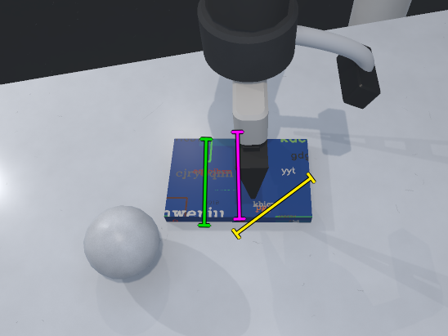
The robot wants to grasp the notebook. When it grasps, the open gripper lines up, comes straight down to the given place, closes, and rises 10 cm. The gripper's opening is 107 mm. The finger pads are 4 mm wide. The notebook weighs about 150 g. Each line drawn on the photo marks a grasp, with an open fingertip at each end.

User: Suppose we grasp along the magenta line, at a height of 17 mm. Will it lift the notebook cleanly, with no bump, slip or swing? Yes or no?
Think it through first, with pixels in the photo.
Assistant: Open fingertips: (237, 131) and (239, 218)
Way in: clear.
Between the pads: nothing. They close 4 mm short of it.
Answer: No
